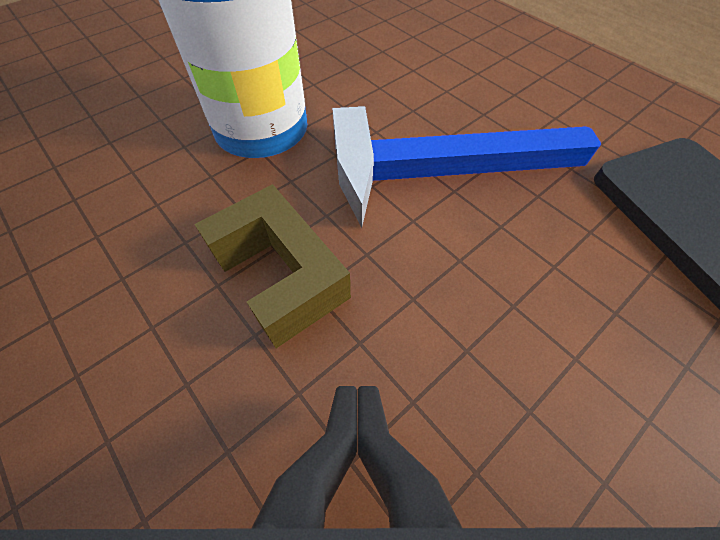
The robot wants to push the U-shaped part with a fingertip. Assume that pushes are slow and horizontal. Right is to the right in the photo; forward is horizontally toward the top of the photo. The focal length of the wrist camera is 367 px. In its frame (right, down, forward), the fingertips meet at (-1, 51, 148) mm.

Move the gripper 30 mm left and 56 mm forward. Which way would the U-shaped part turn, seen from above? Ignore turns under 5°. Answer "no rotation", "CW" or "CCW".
no rotation
